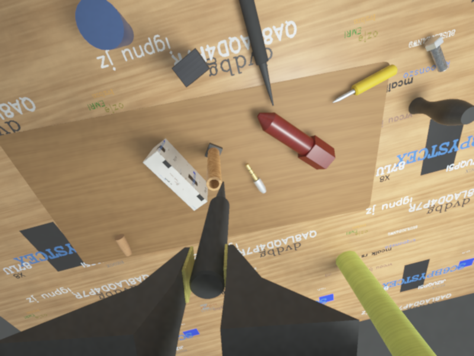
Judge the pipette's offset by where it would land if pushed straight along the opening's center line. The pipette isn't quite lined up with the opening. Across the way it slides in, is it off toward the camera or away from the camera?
toward
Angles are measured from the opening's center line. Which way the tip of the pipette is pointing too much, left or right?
It points too much to the right.
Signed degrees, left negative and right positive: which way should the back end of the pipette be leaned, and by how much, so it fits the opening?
+5°
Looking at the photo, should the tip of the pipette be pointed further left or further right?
It should be pointed further left.
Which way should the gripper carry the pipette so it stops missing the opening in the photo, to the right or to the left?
It should carry it to the left.
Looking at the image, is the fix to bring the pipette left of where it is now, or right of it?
The fix is to bring it left.
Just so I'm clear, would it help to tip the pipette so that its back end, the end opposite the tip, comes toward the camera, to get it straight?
No
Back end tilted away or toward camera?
toward
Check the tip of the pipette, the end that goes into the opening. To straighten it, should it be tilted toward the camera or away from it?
Toward the camera
